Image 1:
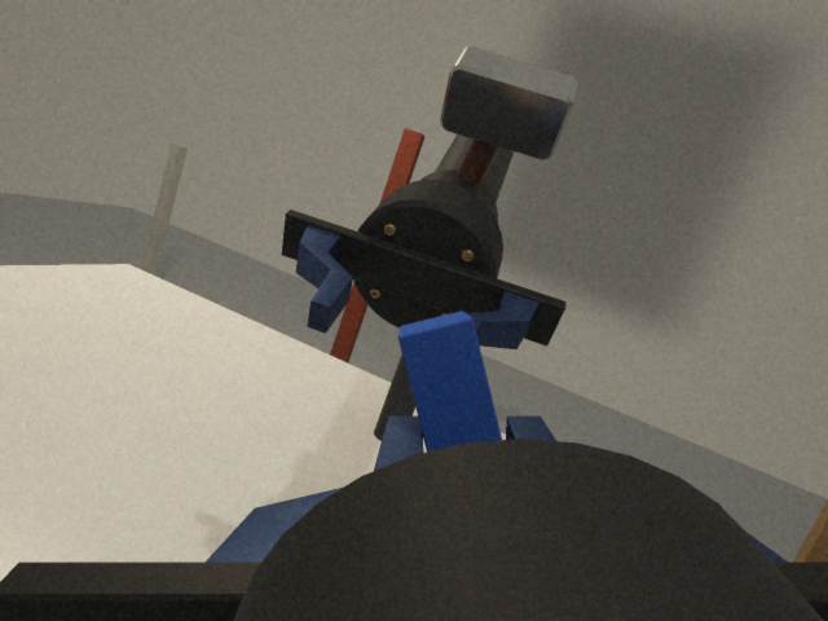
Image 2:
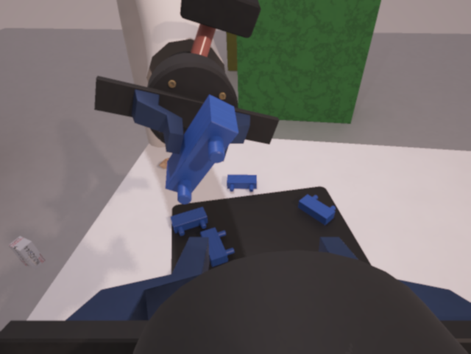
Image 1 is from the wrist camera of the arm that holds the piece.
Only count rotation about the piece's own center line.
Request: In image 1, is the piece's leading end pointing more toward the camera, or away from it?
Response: away
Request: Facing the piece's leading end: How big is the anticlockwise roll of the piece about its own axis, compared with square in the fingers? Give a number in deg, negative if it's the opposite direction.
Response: -14
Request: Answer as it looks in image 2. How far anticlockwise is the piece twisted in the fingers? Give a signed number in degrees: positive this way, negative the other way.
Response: -14
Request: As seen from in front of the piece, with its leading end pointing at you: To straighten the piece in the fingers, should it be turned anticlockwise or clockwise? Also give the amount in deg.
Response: 14 deg anticlockwise
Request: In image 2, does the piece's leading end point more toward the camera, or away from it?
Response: toward
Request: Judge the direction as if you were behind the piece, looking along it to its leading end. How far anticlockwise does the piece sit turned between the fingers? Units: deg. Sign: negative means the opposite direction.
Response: 14
